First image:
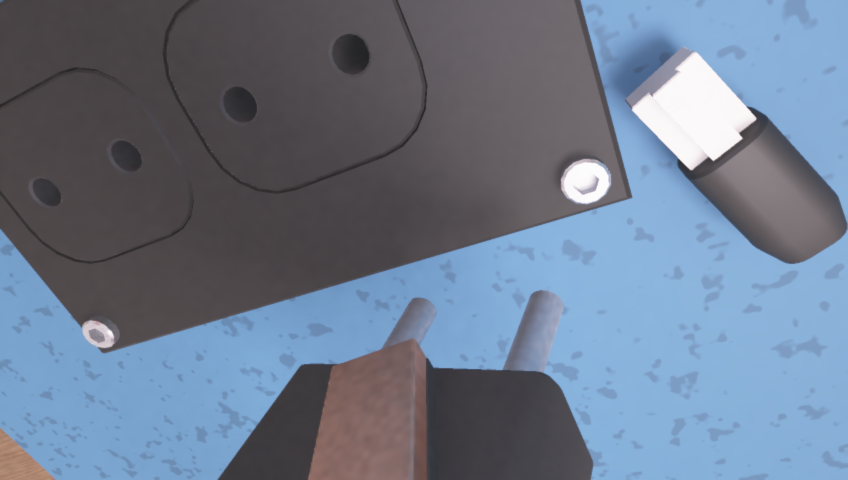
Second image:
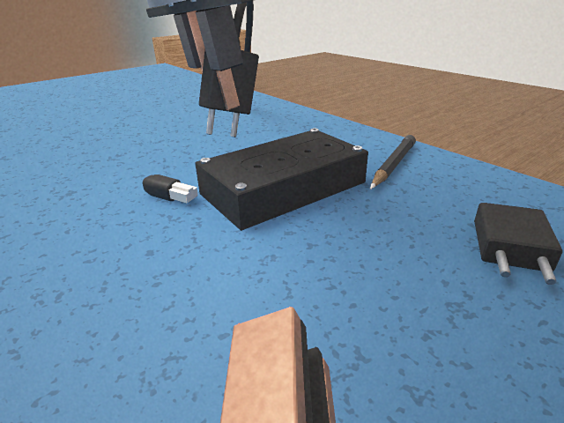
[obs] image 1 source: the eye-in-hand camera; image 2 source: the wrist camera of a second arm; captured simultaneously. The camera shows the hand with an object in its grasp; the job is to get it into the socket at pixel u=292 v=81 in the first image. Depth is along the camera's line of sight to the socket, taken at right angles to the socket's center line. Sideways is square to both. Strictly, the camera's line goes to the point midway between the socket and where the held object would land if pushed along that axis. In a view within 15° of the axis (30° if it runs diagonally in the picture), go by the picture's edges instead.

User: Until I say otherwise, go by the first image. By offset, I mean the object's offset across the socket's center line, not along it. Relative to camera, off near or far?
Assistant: Far
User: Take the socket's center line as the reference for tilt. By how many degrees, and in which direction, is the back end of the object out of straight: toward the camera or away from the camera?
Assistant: 17.9°, away from the camera
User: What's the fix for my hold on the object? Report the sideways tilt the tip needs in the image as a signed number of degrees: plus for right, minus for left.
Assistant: -6.4°
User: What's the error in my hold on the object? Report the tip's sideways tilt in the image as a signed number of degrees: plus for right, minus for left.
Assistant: 6.4°
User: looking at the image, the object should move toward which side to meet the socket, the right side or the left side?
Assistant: the left side
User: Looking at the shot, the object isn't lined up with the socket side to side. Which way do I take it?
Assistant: Left
